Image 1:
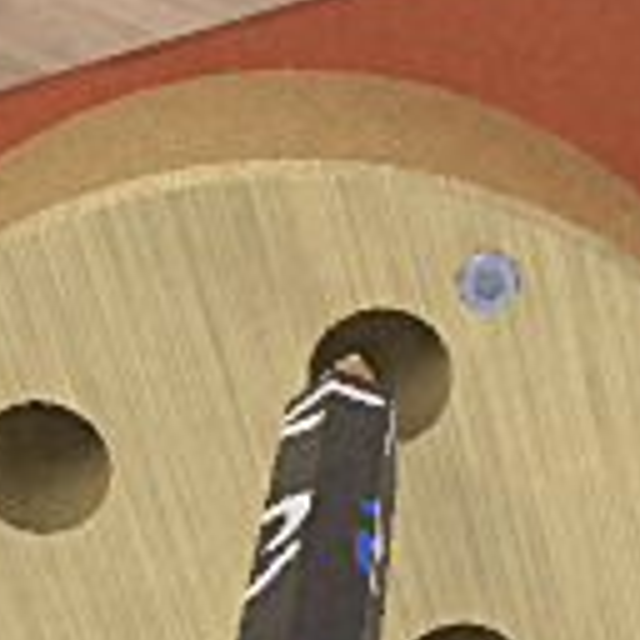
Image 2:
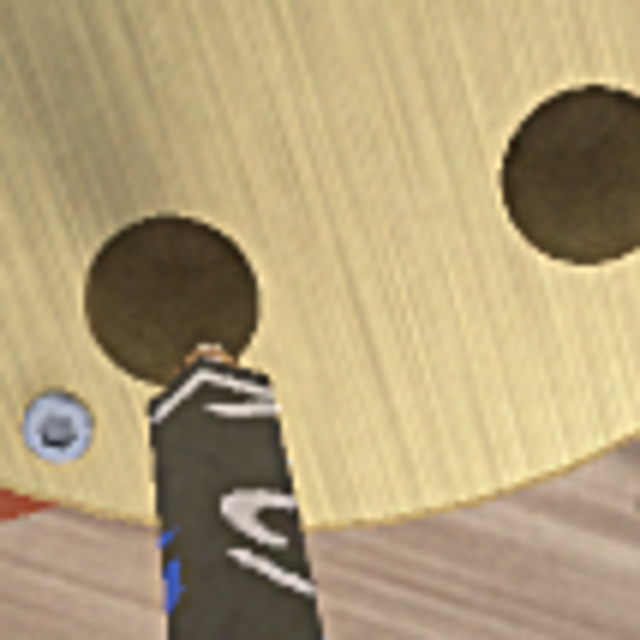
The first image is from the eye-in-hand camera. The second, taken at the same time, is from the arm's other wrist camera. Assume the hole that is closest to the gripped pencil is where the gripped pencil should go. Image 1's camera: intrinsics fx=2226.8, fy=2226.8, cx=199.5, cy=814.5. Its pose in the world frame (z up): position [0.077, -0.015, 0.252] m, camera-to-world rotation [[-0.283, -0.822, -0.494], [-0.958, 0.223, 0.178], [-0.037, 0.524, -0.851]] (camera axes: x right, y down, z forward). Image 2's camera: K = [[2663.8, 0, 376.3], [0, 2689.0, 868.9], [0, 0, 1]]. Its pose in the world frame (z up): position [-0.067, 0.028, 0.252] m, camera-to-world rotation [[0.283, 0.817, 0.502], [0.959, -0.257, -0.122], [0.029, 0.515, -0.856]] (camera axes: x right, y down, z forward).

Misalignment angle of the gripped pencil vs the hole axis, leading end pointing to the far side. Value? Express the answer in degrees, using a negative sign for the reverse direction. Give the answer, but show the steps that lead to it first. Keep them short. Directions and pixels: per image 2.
If it were straight, the gripped pencil would be seen about 20° from end-on
It's seen about 20° from end-on
Its tail end leans 20 - 20 = 0°
So: 0

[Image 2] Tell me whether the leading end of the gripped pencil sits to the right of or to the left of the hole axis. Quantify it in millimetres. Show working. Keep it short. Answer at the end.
Leading end at [205, 349], hole at [172, 302]
Gap along the axis ≈ 2.7 mm
Pushed straight in, it lands at [206, 337]
Its miss has a component of 37.1 px right
Scale that way ≈ 12.32 px/mm
Offset = 37.1 / 12.32 = 3.0 mm
So: Right, 3.0 mm

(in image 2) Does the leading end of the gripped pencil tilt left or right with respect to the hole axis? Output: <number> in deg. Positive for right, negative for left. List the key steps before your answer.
Leading end at [205, 349]
50 mm back along its center line: [244, 611]
If it were straight, that would be at [185, 621]
The difference has a component of 58.1 px right
At about 15.45 px/mm, that's 58.1 / 15.45 = 3.8 mm
Its tail end leans asin(3.8 / 50) = 4° that way, so its leading end points left
So: -4

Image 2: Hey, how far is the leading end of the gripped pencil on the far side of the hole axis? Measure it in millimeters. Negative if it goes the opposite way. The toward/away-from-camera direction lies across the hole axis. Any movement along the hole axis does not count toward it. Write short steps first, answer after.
Image 2: leading end at [205, 349], hole at [172, 302]
Image 1: leading end at [354, 359], hole at [379, 378]
Let g be the gap along the axis, d the offset away from image 2's camera, and s the offset to the right in image 2
s ≈ 3.0 mm
In image 2 it looks 3.3 mm out along the axis: 0.33 g + 0.94 d - 0.02 s = 3.3
In image 1 it looks -2.1 mm out along the axis: 0.35 g - 0.91 d - 0.23 s = -2.1
Solving: g = 2.8 mm, d = 2.6 mm
So: 2.6
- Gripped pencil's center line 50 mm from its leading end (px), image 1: [318, 590]
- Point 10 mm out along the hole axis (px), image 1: [383, 416]
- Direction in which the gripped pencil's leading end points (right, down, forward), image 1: [0.11, -0.53, 0.84]
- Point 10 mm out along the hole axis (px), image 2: [167, 346]
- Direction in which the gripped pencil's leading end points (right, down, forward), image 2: [-0.11, -0.50, 0.86]
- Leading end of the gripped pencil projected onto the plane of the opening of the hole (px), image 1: [353, 349]

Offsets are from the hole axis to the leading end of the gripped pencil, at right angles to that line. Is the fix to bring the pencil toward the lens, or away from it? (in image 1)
Away from the lens, 3.2 mm.

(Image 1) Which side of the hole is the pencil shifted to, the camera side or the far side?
The camera side, 3.2 mm.
